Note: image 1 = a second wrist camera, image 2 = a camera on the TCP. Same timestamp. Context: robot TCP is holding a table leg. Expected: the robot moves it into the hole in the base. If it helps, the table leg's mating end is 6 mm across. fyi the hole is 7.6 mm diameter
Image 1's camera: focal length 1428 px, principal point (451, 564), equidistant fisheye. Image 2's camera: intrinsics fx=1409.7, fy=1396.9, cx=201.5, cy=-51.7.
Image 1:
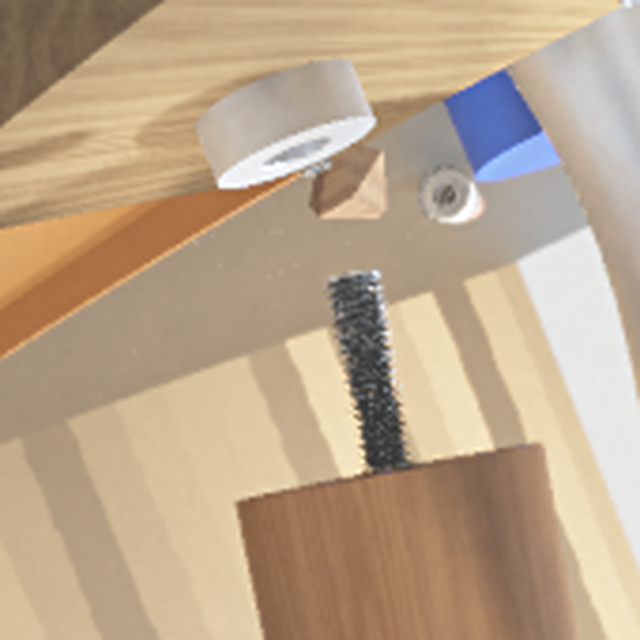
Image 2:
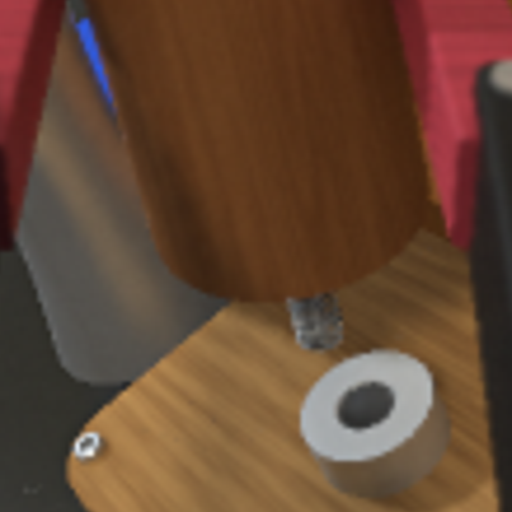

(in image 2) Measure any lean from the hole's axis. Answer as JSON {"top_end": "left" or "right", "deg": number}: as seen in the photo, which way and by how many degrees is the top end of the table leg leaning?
{"top_end": "right", "deg": 10}
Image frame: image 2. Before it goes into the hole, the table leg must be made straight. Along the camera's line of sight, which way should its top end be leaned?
Away from the camera
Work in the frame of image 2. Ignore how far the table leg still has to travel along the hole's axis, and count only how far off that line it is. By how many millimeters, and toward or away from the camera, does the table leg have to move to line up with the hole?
1.8 mm away from the camera.
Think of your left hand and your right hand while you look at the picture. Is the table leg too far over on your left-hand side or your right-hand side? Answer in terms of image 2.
It's too far over on the left-hand side.
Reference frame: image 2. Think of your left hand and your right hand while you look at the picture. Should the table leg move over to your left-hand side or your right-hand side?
It should move over to the right-hand side.
